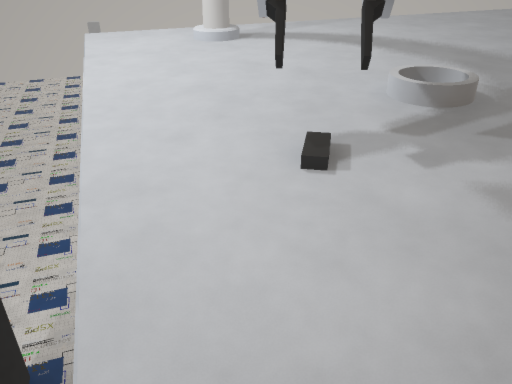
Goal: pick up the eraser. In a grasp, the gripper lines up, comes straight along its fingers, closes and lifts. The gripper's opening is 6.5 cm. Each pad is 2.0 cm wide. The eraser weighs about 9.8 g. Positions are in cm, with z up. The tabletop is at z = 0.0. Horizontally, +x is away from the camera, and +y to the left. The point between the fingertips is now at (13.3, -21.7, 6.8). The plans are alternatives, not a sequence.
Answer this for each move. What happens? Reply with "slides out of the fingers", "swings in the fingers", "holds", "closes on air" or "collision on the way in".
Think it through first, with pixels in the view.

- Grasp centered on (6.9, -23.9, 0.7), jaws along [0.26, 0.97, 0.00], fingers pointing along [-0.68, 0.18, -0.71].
Open fingertips: (315, 158) and (402, 167)
Their height above the table: 0.7 cm
Way in: a finger hits the eraser at (318, 145).
Answer: collision on the way in

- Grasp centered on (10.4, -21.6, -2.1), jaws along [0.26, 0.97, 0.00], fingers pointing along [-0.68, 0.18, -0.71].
Open fingertips: (282, 172) and (358, 180)
Their height above the table: -2.1 cm
Way in: a finger hits the table at (290, 135).
Answer: collision on the way in

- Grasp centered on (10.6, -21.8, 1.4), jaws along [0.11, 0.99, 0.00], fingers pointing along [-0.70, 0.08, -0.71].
Open fingertips: (284, 135) and (363, 138)
Their height above the table: 1.4 cm
Way in: clear.
The fingers overlap it by 0.7 cm from their tips.
Width at the pads: 2.1 cm
Once gripped, the pads press on it about 10° from head-on.
Weight: about 9.8 g
Center of mass: (316, 149)
The pads can hold that.
Answer: holds

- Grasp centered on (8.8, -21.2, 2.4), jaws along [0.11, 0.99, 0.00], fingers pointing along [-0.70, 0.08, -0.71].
Open fingertips: (277, 132) and (361, 134)
Their height above the table: 2.4 cm
Way in: clear.
Between the pads: nothing. They close 0.8 cm short of it.
Answer: closes on air

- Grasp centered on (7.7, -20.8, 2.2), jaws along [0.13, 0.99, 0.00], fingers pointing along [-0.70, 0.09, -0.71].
Open fingertips: (273, 139) and (359, 142)
Their height above the table: 2.2 cm
Way in: clear.
Between the pads: nothing. They close 0.5 cm short of it.
Answer: closes on air
